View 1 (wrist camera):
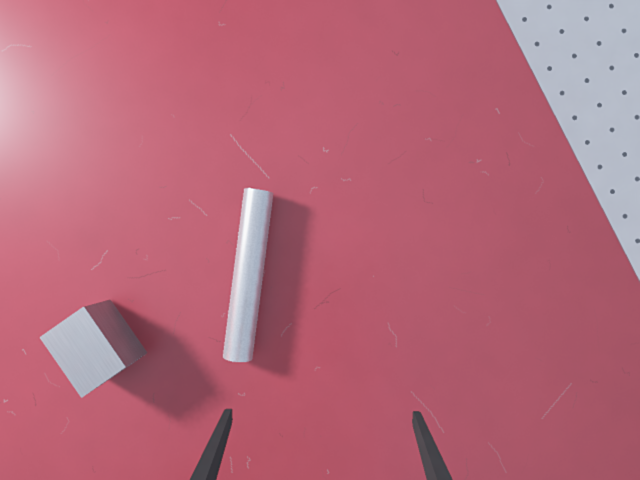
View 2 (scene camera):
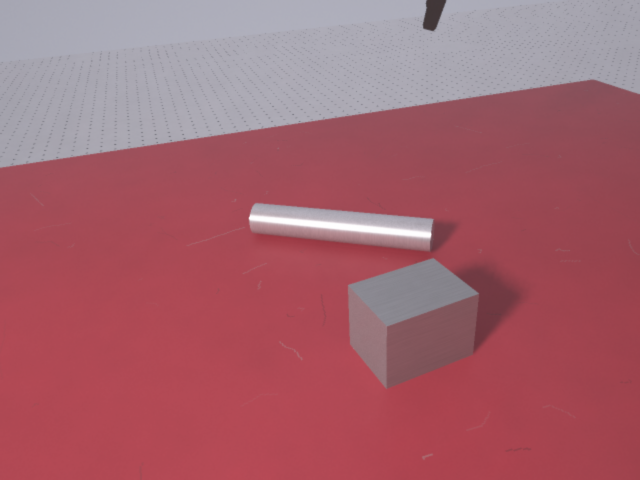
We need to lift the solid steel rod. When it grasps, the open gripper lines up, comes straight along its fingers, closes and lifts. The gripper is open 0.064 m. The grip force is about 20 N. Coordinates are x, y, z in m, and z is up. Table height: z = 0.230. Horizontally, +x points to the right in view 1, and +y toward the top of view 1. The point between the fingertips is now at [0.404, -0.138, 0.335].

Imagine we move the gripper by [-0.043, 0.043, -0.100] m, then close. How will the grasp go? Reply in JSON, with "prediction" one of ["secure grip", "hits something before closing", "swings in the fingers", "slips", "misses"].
{"prediction": "secure grip"}
